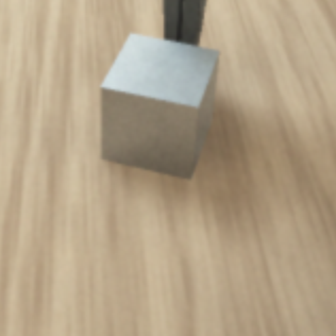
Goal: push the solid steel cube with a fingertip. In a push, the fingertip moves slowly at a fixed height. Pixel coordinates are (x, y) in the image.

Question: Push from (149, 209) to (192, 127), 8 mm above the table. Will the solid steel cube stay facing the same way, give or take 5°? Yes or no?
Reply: No
